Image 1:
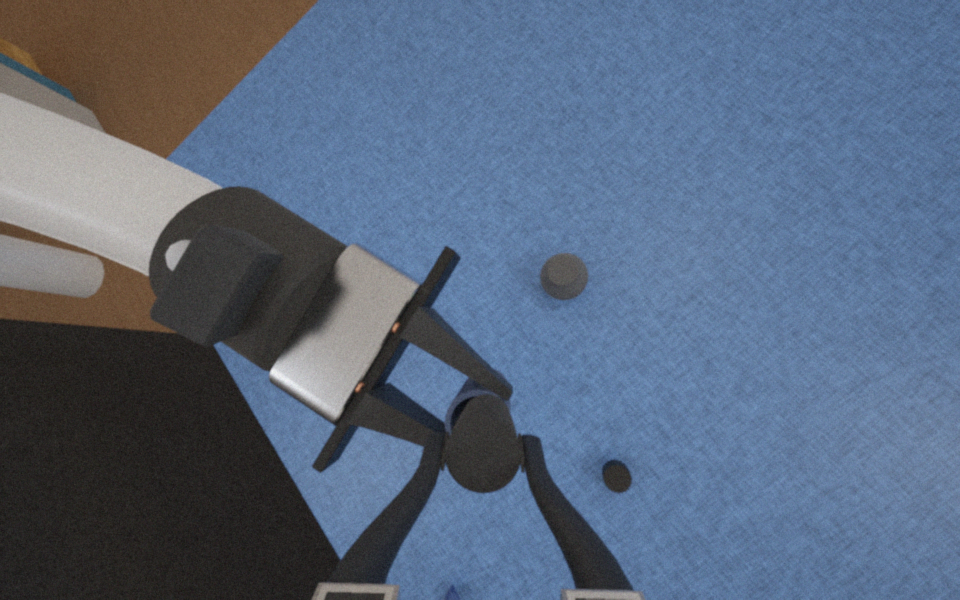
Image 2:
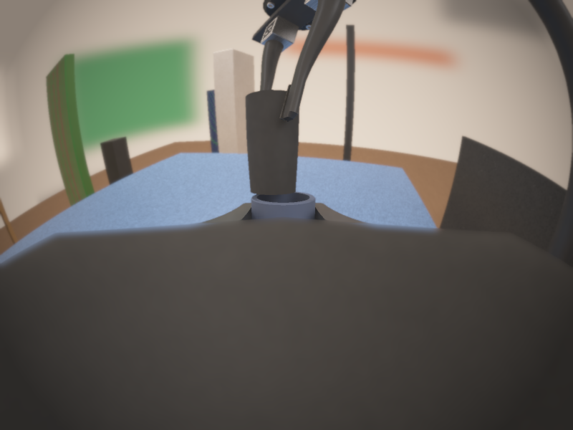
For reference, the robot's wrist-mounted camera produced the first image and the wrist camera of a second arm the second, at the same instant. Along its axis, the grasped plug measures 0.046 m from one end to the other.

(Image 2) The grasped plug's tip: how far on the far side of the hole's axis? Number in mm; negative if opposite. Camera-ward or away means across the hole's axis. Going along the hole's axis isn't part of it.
2
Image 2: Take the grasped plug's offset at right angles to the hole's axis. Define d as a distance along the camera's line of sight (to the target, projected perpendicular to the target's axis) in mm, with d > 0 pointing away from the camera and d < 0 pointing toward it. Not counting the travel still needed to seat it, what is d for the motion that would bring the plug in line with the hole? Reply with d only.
-2
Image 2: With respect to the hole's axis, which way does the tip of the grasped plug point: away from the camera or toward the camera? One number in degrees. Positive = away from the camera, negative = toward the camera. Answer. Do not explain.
-2
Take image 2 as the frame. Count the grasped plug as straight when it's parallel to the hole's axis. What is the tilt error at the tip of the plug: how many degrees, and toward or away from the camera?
2° toward the camera
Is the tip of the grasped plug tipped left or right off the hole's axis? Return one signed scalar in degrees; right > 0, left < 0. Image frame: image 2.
0
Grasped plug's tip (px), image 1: (486, 418)
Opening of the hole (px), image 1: (477, 423)
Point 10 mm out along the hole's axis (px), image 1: (475, 430)
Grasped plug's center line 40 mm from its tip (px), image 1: (483, 449)
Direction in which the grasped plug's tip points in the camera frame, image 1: [0.03, 0.00, 1.00]
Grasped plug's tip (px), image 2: (273, 191)
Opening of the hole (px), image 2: (283, 196)
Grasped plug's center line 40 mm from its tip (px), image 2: (272, 108)
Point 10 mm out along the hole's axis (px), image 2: (283, 175)
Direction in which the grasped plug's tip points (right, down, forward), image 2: [0.00, 0.97, 0.23]
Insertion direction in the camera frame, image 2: [0.00, 0.97, 0.26]
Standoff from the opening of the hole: 2 mm
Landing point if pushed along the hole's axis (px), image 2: (273, 195)
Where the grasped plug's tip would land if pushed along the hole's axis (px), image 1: (486, 417)
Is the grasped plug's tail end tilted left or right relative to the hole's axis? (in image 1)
Right
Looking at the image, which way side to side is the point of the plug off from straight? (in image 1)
Left
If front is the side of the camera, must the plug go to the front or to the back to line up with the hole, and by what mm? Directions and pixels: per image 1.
To the back, 4 mm.
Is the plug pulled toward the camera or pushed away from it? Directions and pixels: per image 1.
pulled
